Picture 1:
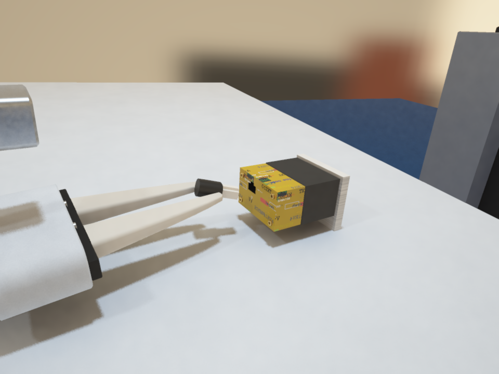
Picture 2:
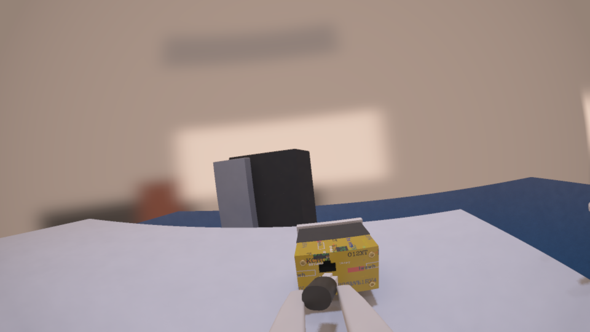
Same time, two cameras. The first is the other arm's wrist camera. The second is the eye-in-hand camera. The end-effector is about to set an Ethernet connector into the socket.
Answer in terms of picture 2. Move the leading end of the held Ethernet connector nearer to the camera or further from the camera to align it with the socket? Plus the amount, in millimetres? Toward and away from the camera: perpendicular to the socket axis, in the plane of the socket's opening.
2.3 mm nearer
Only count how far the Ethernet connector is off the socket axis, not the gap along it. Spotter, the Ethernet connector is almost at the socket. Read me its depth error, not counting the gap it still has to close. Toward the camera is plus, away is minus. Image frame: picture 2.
-2.3 mm
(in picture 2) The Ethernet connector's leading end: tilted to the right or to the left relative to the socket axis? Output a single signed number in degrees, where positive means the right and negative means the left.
12
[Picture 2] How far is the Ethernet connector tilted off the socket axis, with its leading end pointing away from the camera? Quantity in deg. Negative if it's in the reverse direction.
15
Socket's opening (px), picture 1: [251, 188]
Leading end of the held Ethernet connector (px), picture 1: [236, 193]
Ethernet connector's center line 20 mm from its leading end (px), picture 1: [214, 190]
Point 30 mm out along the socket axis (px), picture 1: [221, 194]
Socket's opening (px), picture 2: [327, 267]
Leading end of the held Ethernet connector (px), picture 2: [328, 280]
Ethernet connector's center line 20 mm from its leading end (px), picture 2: [322, 289]
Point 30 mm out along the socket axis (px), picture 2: [330, 289]
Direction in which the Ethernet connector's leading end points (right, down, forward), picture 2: [0.31, 0.20, 0.93]
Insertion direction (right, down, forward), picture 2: [0.06, -0.02, 1.00]
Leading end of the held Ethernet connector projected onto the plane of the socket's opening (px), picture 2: [327, 270]
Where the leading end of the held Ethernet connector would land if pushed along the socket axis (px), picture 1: [251, 190]
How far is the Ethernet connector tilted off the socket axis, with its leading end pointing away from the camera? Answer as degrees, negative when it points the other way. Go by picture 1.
-5
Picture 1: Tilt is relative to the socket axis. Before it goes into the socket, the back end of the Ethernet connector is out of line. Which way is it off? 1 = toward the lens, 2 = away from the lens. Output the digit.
2
